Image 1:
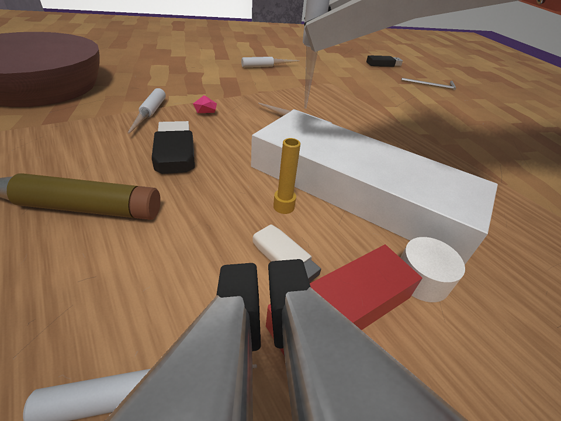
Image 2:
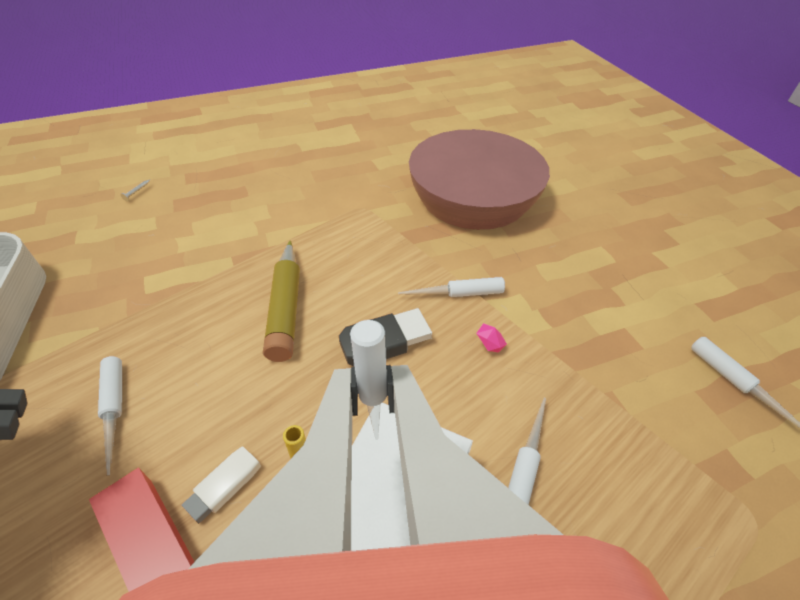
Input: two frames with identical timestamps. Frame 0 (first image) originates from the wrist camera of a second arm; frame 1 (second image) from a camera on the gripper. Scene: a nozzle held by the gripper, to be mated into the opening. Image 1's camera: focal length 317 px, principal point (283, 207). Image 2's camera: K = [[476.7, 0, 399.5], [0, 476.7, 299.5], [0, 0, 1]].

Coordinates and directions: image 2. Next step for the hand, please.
Shift the nozzle 37.0 mm left and 13.6 mm to the far side. Then guide it straight in.
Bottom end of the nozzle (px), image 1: (305, 108)
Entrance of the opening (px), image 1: (291, 142)
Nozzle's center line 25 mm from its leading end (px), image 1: (310, 67)
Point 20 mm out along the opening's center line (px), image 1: (296, 107)
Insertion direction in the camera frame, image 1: [-0.09, 0.75, 0.66]
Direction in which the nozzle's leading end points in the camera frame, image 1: [-0.06, 0.74, 0.67]
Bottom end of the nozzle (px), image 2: (376, 438)
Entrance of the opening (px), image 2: (293, 434)
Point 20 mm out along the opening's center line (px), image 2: (286, 413)
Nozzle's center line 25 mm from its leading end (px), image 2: (374, 410)
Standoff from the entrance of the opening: 3.2 mm
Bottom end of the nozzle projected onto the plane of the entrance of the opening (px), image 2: (376, 441)
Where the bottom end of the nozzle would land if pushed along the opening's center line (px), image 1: (304, 112)
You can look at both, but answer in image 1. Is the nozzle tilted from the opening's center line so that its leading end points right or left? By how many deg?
1° right
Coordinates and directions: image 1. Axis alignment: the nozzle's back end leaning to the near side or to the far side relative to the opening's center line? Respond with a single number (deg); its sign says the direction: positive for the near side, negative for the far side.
1
